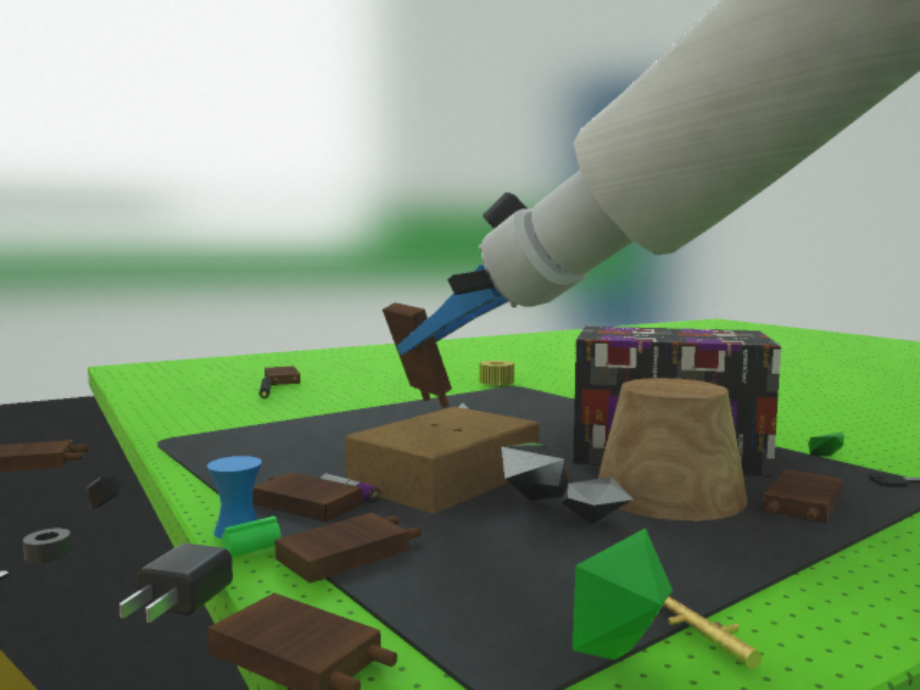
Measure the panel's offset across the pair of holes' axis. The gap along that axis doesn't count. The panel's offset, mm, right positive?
-6.5 mm

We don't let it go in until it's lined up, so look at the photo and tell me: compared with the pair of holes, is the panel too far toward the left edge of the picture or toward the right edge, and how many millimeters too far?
Toward the left edge, 6.5 mm

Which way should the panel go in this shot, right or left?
It should go right.

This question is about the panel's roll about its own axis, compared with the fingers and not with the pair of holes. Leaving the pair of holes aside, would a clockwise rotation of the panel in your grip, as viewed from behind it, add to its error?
Yes

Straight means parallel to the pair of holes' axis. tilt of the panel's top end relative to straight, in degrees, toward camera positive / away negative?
+16°

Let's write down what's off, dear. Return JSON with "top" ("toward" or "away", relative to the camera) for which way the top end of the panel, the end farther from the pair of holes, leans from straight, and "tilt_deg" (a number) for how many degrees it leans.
{"top": "toward", "tilt_deg": 16}

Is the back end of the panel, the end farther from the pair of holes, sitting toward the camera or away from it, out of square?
Toward the camera

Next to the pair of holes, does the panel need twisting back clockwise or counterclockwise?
counterclockwise

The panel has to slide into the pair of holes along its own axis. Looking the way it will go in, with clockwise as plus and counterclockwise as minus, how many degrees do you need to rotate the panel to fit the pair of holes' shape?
-14°

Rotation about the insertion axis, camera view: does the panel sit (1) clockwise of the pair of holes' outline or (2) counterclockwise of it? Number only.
1

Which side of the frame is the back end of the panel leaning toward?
Left

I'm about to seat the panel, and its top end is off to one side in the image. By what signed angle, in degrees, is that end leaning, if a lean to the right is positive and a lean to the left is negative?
-17°
